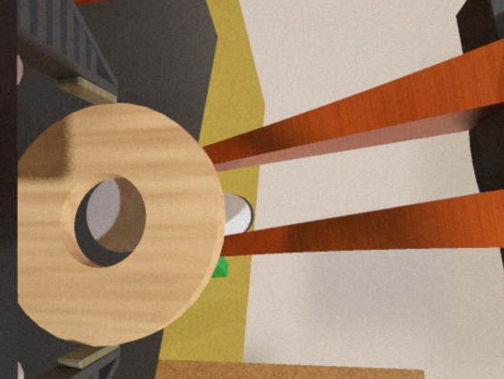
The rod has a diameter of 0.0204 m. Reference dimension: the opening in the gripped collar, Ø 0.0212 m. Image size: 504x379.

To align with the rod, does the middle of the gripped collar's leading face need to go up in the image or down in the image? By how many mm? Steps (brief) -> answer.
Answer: Leading end at [114, 222], rod at [121, 213]
Gap along the axis ≈ 12.9 mm
Pushed straight on, it lands at [140, 221]
Its miss has a component of 7.7 px down in the image
Scale that way ≈ 3.76 px/mm
Offset = 7.7 / 3.76 = 2.0 mm
Answer: Up, 2.0 mm
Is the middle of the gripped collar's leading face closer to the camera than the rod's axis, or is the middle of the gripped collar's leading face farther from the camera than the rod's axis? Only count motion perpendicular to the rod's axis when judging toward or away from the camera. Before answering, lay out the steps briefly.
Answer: Leading end at [114, 222], rod at [121, 213]
Gap along the axis ≈ 12.9 mm
Pushed straight on, it lands at [140, 221]
Its miss has a component of 19.7 px closer to the camera
Scale that way ≈ 3.47 px/mm
Offset = 19.7 / 3.47 = 5.7 mm
Answer: Closer
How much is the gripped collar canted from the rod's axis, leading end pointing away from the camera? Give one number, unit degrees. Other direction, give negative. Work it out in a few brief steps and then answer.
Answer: If it were straight, the gripped collar would be seen about 30° from end-on
It's seen about 32° from end-on
Its tail end leans 32 - 30 = 2° farther from the camera, so its leading end points closer to the camera
Answer: -2
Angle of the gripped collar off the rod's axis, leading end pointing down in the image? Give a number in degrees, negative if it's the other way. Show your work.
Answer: Leading end at [114, 222]
10 mm back along its center line: [88, 217]
If it were straight, that would be at [89, 222]
The difference has a component of 5.7 px up in the image
At about 4.75 px/mm, that's 5.7 / 4.75 = 1.2 mm
Its tail end leans asin(1.2 / 10) = 7° that way, so its leading end points down in the image
Answer: 7
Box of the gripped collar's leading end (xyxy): [14, 111, 225, 341]
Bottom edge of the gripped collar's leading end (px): [106, 341]
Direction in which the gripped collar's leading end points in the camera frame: [0.20, 0.14, 0.97]
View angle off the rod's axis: 30°
